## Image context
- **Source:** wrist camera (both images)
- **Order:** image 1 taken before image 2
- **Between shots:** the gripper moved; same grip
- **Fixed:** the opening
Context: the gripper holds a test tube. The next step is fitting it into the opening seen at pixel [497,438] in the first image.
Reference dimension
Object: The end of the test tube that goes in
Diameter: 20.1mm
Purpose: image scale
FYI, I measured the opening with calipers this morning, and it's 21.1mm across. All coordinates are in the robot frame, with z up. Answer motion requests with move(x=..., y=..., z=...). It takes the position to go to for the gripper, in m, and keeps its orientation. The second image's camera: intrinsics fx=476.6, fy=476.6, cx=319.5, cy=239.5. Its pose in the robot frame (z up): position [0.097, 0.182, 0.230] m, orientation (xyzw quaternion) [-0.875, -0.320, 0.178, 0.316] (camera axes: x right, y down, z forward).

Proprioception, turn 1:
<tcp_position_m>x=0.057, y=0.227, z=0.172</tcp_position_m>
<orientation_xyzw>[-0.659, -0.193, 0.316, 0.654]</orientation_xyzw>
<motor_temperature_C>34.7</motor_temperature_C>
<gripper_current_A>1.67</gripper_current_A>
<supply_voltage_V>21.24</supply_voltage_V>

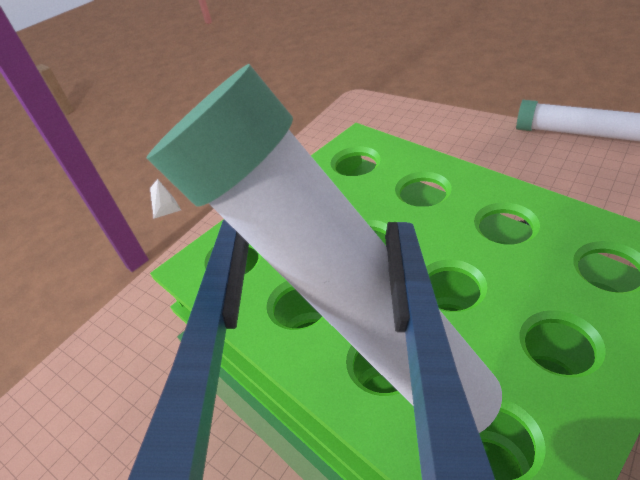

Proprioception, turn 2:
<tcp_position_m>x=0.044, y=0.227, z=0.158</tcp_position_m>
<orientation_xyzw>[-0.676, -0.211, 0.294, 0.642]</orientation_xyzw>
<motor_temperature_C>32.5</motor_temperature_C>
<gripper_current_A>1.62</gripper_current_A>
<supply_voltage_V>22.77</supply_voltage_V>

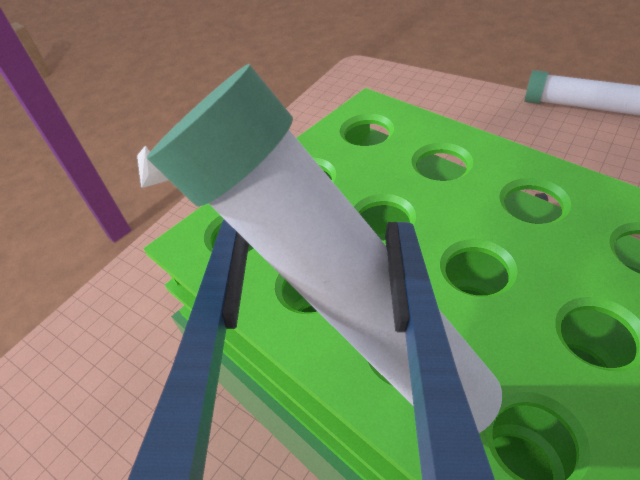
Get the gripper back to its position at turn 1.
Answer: move(x=0.057, y=0.227, z=0.172)

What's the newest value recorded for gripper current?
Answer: 1.62 A
